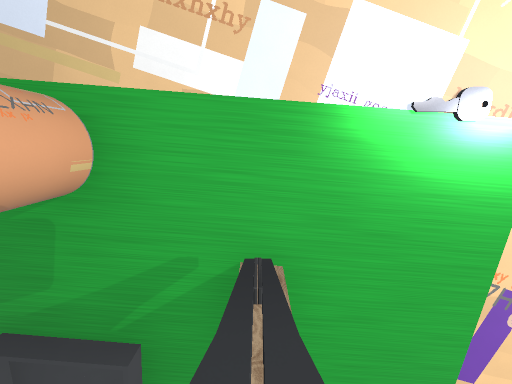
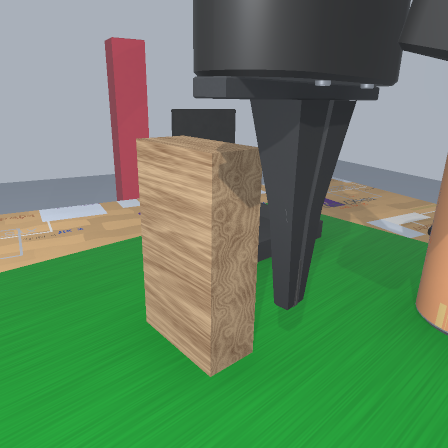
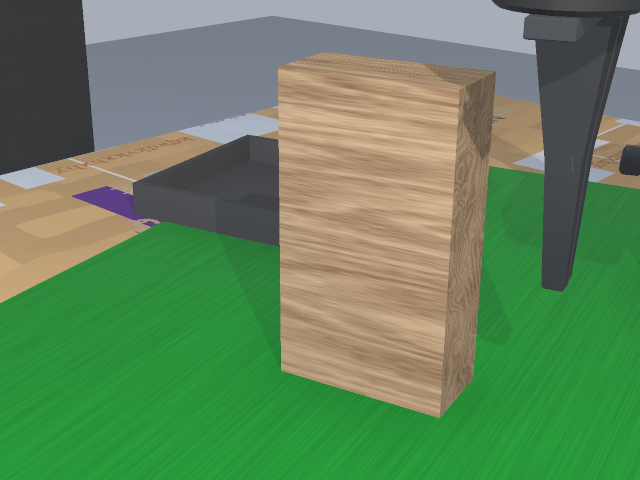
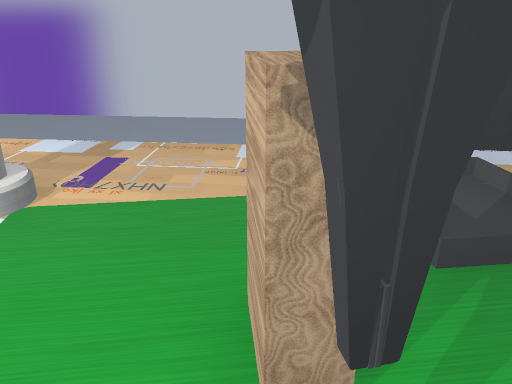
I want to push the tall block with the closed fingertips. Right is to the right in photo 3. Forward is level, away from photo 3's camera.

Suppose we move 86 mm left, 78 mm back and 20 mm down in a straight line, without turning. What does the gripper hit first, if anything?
Nothing
